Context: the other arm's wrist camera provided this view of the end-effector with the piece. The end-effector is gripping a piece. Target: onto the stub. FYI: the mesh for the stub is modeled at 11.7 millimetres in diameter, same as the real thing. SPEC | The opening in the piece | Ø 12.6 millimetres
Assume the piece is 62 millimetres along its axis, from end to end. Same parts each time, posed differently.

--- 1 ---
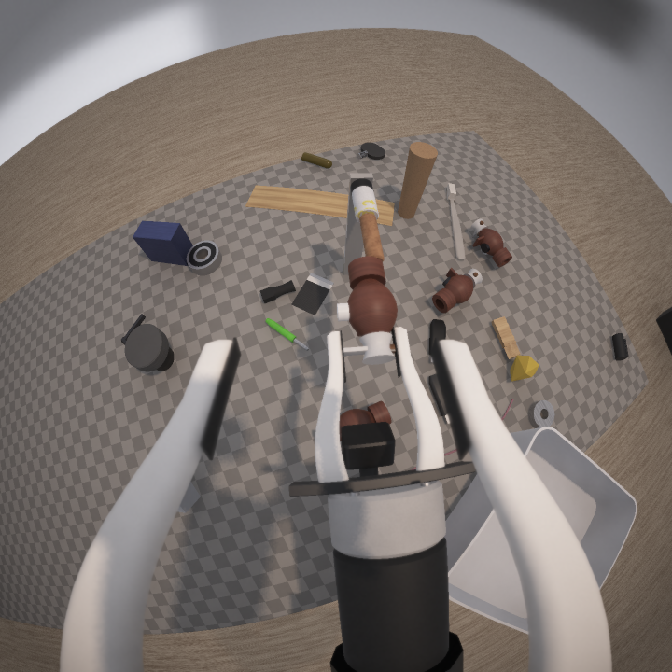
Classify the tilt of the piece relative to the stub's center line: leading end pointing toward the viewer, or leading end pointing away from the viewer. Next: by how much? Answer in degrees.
0°
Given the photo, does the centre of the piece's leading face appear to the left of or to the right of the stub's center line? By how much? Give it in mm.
Left, 6.9 mm
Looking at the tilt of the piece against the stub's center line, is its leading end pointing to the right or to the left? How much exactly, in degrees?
0°
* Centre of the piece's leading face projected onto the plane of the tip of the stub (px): (364, 262)
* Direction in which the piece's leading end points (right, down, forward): [-0.08, -0.93, 0.35]
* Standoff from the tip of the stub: 2.6 mm

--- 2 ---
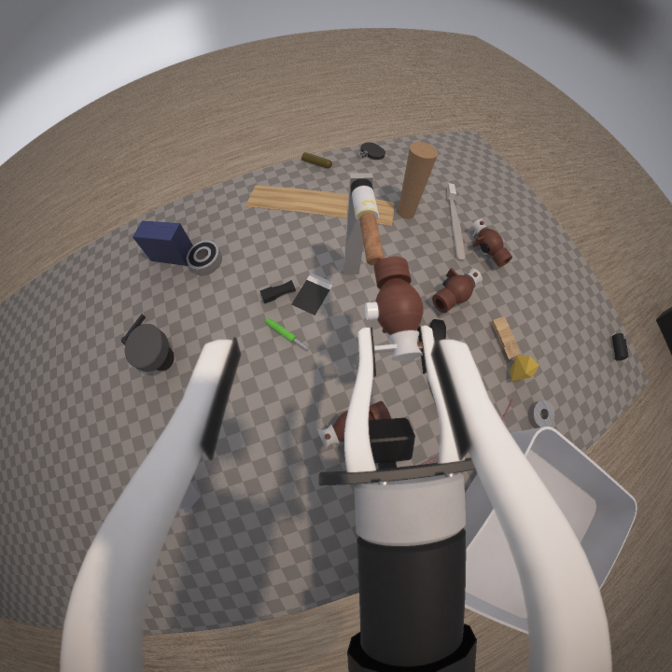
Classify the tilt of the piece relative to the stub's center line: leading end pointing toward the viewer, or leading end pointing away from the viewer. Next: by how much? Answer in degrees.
Toward, 3°
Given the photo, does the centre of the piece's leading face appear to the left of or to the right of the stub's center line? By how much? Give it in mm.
Right, 9.2 mm
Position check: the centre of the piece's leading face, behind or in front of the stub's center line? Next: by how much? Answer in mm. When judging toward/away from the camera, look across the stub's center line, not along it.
Behind, 6.2 mm
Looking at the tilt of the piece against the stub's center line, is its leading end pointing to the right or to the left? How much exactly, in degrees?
0°
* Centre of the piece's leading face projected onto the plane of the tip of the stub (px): (390, 264)
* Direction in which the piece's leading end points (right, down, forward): [-0.10, -0.94, 0.31]
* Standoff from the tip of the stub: 0.6 mm

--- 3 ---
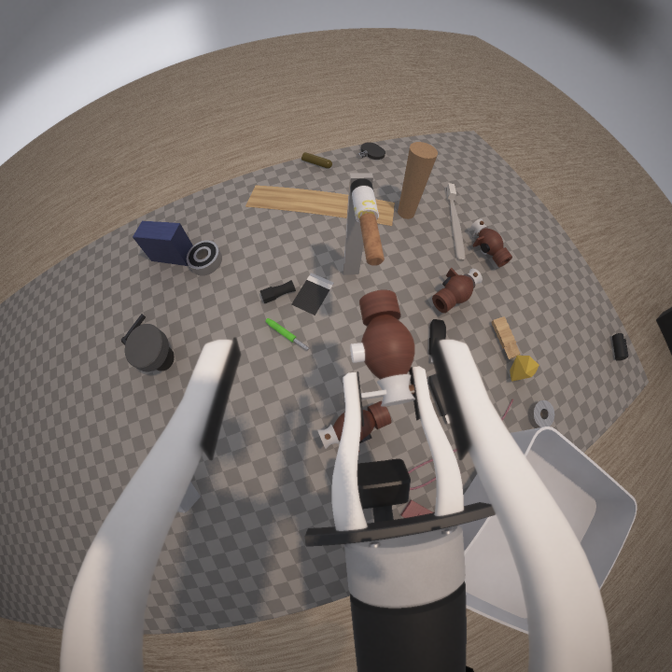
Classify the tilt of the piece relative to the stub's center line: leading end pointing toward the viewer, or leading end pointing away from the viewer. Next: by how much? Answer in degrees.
Toward, 1°
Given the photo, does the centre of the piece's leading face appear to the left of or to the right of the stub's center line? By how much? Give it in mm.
Left, 2.5 mm
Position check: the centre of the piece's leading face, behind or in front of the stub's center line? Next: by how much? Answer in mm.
In front, 3.3 mm
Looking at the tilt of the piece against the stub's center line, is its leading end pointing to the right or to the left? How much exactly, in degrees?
Left, 3°
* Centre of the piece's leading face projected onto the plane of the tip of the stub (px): (371, 259)
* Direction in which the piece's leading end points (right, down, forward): [-0.14, -0.93, 0.35]
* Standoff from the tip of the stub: 28.1 mm

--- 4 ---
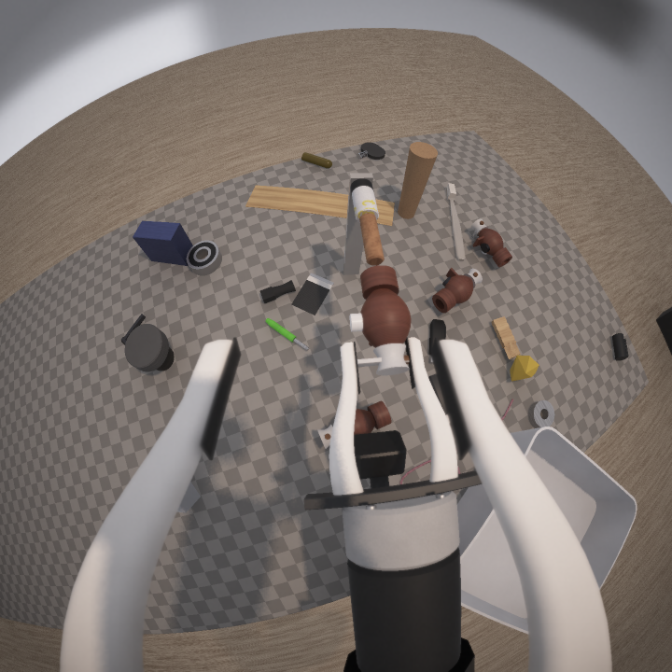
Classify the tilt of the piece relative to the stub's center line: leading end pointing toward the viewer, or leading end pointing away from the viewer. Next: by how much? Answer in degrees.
0°
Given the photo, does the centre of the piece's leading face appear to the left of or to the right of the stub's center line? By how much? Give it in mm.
0.0 mm
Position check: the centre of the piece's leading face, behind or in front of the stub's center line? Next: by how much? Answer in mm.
0.0 mm
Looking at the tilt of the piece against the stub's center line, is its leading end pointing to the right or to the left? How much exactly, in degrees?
0°
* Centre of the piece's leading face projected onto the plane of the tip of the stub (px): (375, 261)
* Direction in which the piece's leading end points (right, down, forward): [-0.08, -0.93, 0.35]
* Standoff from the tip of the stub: 9.9 mm
